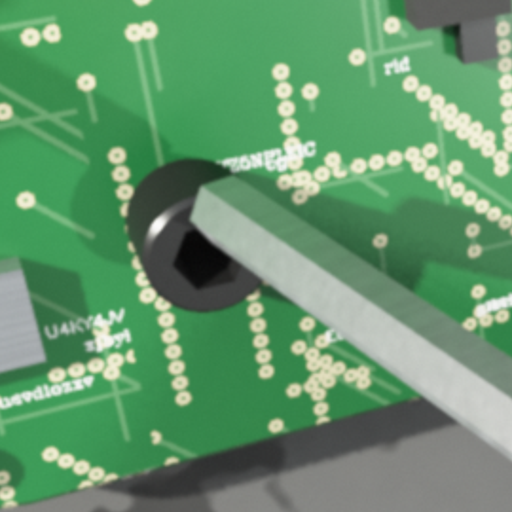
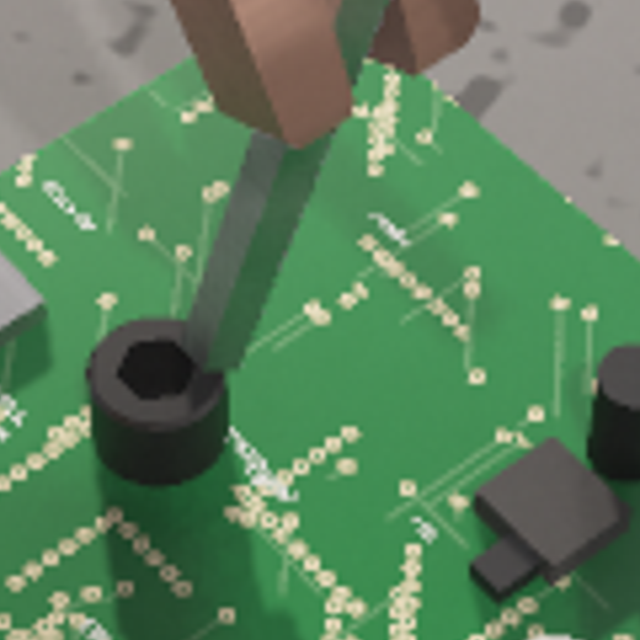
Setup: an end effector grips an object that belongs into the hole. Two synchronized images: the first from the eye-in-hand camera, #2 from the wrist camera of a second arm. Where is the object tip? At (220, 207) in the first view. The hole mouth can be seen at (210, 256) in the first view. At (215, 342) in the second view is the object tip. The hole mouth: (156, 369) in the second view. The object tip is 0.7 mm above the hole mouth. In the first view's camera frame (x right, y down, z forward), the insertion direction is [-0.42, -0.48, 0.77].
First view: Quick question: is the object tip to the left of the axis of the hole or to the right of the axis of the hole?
right
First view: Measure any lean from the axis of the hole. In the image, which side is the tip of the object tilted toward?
Left
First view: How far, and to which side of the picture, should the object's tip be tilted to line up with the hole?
15° to the right
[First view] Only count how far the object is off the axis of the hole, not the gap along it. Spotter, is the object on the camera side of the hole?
Yes
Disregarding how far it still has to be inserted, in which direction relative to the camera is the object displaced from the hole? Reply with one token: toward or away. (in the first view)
toward
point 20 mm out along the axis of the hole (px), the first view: (284, 399)
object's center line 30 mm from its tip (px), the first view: (478, 385)
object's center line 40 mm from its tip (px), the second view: (331, 36)
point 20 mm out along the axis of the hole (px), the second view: (147, 172)
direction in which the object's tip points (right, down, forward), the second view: [-0.11, 0.44, 0.89]
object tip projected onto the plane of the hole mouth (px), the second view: (215, 349)
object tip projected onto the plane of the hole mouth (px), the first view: (218, 202)
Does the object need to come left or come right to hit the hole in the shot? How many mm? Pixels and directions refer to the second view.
Left, 4 mm
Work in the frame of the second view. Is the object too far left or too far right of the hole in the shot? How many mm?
Right, 4 mm
